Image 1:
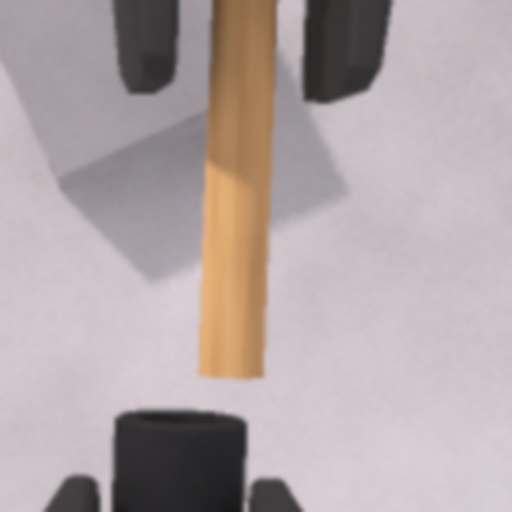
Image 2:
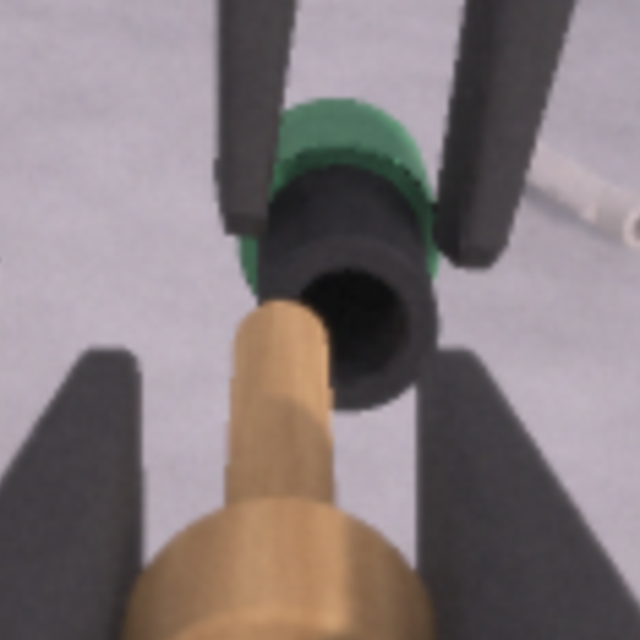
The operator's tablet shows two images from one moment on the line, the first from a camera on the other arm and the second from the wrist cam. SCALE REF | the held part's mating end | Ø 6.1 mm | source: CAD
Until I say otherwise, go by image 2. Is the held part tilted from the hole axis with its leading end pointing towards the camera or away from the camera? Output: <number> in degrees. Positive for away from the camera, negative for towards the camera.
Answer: 0

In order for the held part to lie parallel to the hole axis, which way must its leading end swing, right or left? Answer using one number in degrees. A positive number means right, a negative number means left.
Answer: 0

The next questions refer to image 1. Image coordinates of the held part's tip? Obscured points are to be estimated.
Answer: [230, 375]

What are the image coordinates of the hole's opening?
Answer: [181, 417]

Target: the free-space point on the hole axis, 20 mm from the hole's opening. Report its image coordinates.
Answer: [189, 198]

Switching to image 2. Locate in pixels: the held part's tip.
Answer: [279, 346]

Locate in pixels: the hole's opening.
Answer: [347, 326]

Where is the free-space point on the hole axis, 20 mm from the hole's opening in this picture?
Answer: [357, 435]

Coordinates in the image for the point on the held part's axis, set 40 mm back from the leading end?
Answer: [279, 619]

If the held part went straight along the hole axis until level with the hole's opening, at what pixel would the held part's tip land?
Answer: [279, 327]

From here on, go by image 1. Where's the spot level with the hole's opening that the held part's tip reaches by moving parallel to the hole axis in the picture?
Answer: [229, 417]
